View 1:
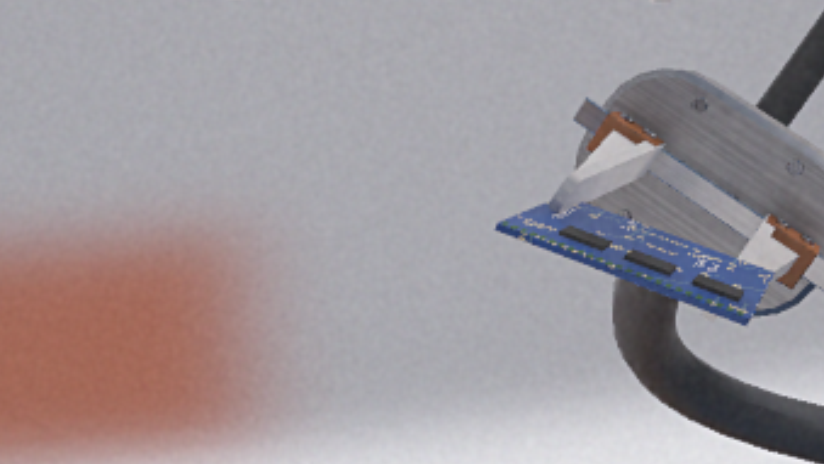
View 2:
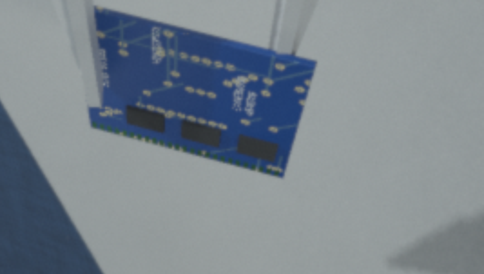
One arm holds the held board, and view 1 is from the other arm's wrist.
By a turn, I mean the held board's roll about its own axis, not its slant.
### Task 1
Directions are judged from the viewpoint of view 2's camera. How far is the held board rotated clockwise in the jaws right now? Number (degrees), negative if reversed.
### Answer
15

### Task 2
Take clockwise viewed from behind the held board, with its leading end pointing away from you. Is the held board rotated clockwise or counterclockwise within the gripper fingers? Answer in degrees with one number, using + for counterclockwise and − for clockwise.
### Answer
-15

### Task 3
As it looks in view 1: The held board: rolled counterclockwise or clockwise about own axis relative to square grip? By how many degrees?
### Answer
counterclockwise, 15°
